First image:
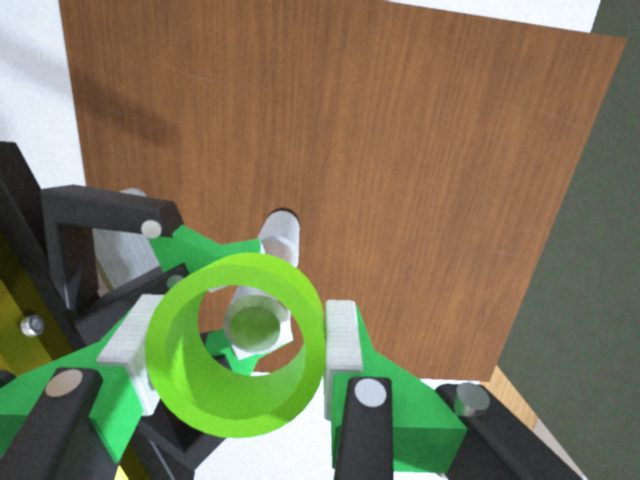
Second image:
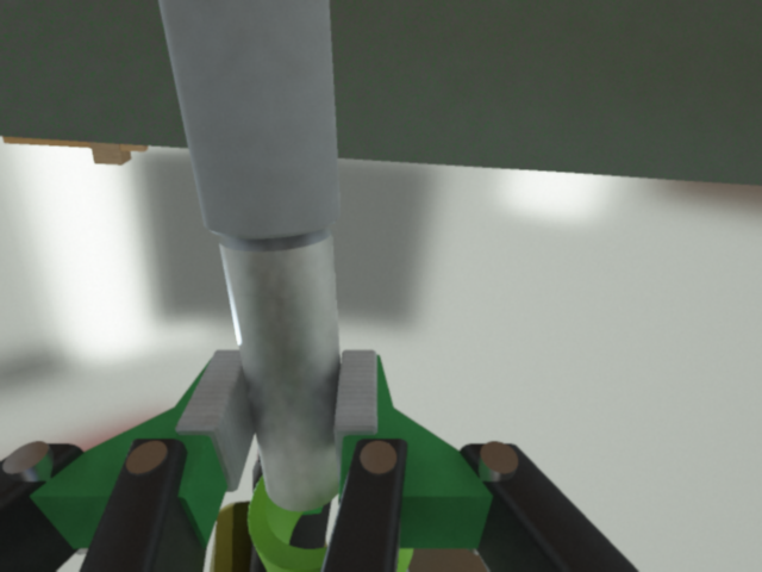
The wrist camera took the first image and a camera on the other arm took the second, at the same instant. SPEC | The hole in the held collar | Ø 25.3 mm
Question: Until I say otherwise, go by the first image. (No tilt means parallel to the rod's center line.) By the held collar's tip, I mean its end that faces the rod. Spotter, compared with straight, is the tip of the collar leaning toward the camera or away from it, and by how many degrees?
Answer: Away from the camera, 9°
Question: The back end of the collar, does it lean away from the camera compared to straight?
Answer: No
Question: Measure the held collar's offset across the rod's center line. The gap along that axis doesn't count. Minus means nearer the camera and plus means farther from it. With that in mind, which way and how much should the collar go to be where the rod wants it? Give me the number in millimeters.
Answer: +3 mm
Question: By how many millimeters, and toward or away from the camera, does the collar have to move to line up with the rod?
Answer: 3 mm away from the camera.
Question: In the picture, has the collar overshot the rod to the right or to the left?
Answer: It has overshot to the left.
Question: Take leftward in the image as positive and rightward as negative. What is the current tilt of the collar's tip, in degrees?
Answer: -5°
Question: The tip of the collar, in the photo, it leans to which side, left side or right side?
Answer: right
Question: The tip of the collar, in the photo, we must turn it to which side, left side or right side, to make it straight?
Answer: left
